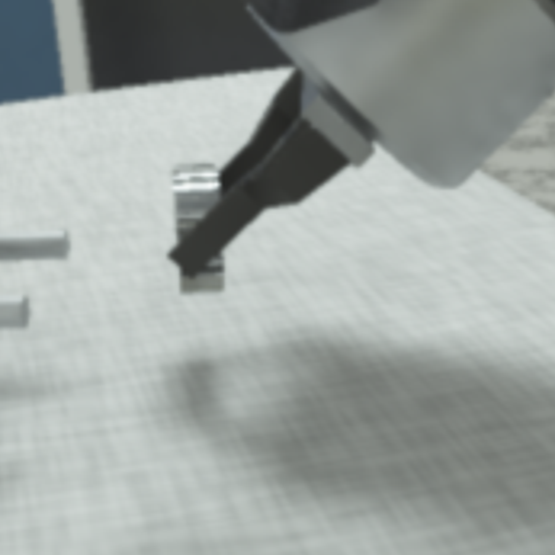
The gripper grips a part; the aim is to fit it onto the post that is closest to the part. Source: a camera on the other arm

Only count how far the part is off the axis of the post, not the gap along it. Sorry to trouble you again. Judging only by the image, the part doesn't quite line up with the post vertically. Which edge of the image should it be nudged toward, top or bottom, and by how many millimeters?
Bottom, 2.7 mm
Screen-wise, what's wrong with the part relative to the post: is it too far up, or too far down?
It's too far up on the screen.
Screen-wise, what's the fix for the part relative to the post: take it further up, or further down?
Take it further down on the screen.
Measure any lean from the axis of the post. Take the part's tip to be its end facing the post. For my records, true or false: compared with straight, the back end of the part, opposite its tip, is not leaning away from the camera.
False
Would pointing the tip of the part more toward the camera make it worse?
Yes
